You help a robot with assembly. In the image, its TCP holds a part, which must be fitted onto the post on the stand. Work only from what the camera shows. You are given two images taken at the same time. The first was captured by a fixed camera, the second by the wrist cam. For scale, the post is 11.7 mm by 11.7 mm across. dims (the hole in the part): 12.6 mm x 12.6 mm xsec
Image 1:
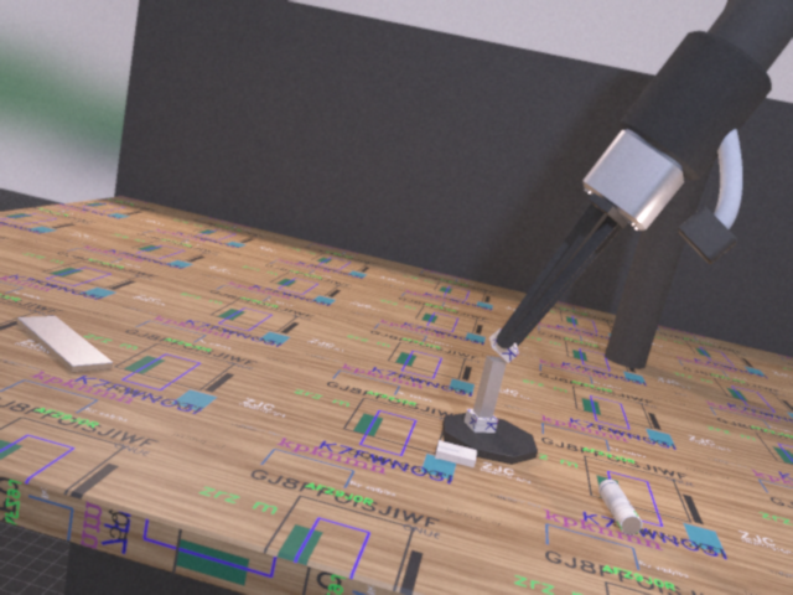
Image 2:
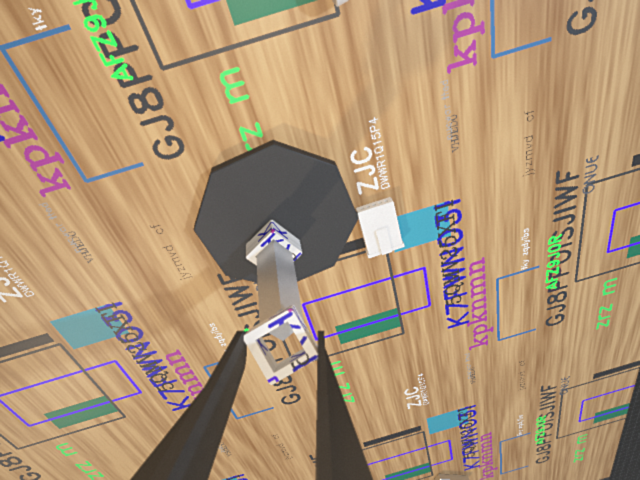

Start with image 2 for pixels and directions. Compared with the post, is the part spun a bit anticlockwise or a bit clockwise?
clockwise
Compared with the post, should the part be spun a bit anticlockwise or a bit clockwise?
anticlockwise
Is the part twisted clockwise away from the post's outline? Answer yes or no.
Yes
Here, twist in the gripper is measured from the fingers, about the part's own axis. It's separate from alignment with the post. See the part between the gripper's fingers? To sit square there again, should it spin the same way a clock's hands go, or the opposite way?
It should spin the same way as a clock's hands, by 30°.
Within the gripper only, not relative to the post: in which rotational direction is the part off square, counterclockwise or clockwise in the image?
Counterclockwise
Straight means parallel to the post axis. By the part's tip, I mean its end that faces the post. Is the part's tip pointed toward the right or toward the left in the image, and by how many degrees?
Toward the right, 6°
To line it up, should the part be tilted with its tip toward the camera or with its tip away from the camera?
Tilt it 33° with its tip toward the camera.
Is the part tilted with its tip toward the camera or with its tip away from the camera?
It's tilted 33° with its tip away from the camera.
